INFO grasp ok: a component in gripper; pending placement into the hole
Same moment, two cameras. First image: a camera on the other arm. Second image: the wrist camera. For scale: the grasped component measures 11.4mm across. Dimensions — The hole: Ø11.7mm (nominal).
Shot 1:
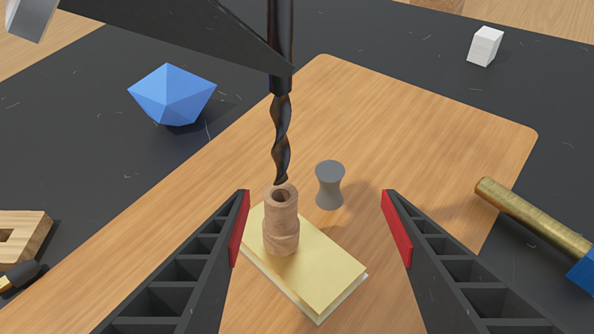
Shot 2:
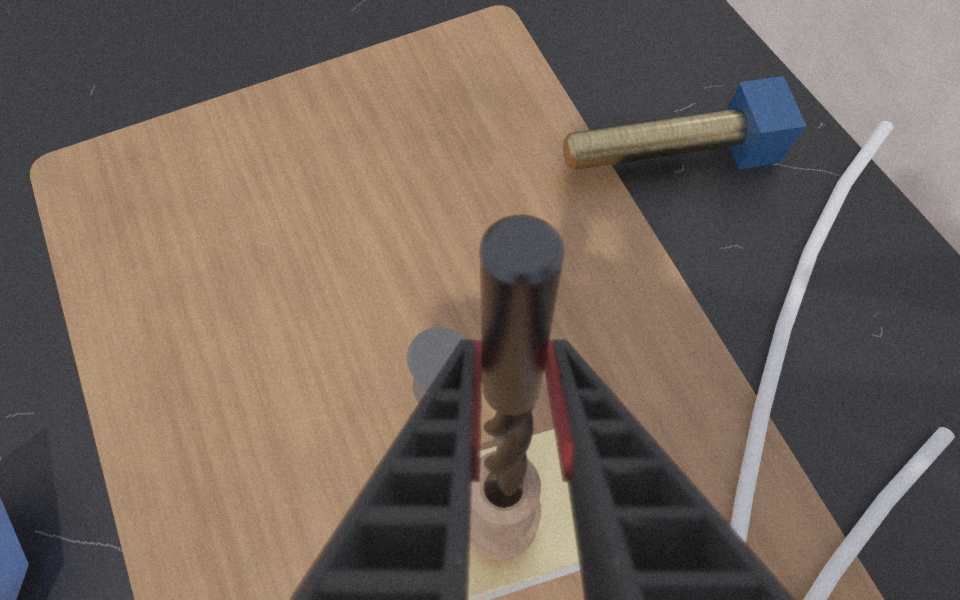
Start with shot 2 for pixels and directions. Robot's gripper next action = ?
It's lined up and straight, so guide it straight in.
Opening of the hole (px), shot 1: [280, 193]
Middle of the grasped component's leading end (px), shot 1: [280, 180]
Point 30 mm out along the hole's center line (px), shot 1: [280, 158]
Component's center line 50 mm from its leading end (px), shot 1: [280, 112]
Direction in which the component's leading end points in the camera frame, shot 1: [-0.03, 0.72, 0.69]
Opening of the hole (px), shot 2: [503, 486]
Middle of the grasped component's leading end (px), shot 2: [504, 475]
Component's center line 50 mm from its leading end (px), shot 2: [509, 412]
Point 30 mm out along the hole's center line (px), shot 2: [506, 455]
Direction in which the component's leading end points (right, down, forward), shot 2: [0.01, 0.49, 0.87]
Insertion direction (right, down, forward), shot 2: [0.01, 0.49, 0.87]
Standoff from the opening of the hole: 11.5 mm
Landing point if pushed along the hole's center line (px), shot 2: [503, 486]
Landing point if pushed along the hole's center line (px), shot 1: [280, 193]
